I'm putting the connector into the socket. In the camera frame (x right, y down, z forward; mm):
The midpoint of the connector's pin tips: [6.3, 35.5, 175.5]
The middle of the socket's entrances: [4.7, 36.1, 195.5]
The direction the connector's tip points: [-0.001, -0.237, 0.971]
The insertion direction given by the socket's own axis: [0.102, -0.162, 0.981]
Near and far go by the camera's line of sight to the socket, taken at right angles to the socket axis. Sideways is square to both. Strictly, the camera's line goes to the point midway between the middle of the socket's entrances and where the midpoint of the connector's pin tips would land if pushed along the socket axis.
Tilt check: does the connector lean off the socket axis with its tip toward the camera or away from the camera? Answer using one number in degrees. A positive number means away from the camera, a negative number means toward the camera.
-3.2

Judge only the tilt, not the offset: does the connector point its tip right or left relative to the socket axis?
Left

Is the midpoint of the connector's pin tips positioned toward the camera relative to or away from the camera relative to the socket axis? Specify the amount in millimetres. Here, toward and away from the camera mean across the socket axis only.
Toward, 4.5 mm

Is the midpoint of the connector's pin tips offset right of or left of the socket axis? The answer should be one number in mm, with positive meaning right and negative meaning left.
2.8
